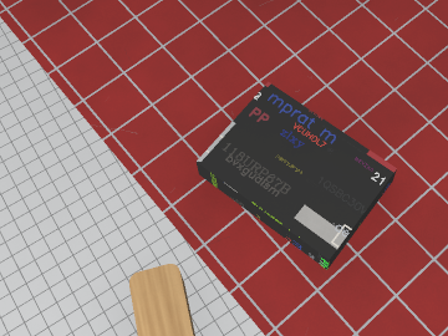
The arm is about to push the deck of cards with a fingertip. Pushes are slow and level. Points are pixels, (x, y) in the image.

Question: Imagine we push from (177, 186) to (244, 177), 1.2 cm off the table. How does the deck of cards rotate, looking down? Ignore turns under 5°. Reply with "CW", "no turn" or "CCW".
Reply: CW
